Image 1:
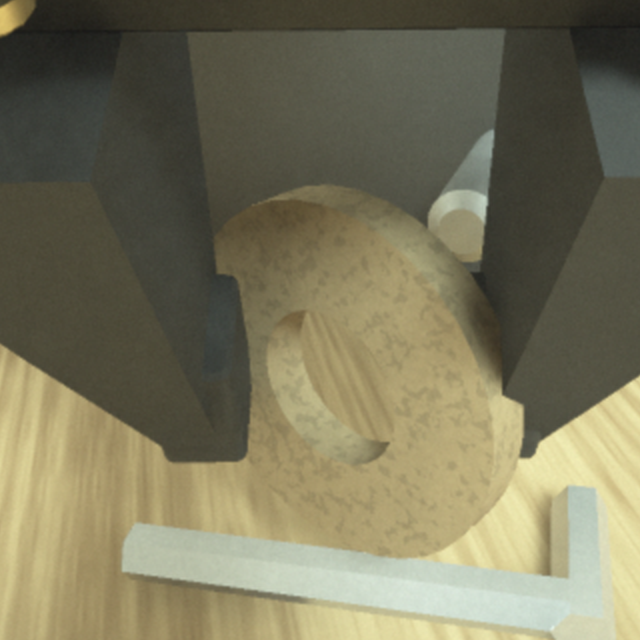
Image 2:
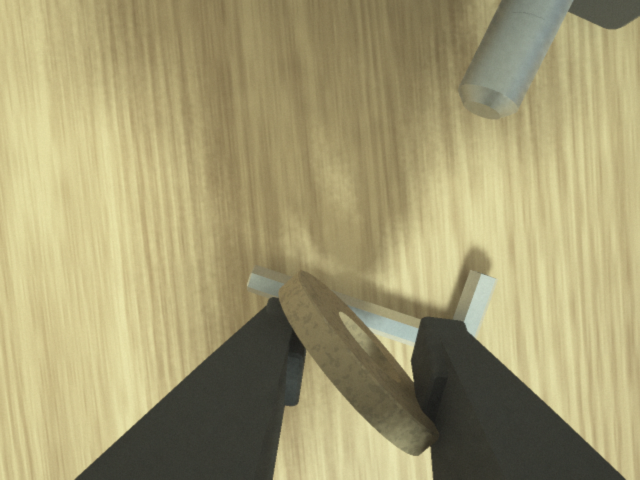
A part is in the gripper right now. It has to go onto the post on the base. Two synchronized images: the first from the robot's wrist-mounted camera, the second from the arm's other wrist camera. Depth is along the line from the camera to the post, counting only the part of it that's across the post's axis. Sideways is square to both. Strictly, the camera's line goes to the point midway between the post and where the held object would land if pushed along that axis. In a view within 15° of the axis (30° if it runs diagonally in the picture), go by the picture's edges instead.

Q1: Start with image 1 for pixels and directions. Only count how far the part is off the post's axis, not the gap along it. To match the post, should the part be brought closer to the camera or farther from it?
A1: Farther
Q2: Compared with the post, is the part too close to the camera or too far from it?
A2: Too close
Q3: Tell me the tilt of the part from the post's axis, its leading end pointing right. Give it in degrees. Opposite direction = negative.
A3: +19.5
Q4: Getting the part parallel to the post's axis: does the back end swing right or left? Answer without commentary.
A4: right
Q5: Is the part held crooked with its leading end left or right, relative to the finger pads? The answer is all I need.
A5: right
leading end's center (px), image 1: [360, 368]
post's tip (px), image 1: [461, 231]
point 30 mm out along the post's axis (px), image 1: [402, 333]
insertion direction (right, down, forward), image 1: [0.31, -0.49, 0.81]
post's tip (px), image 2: [481, 110]
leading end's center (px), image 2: [369, 345]
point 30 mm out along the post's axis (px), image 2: [404, 265]
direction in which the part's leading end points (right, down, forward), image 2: [0.73, -0.68, -0.09]
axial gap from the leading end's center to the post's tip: 45 mm
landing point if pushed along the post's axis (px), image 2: [489, 104]
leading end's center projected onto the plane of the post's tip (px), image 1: [463, 203]
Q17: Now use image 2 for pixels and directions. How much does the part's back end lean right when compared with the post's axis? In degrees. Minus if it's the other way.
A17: -21.1
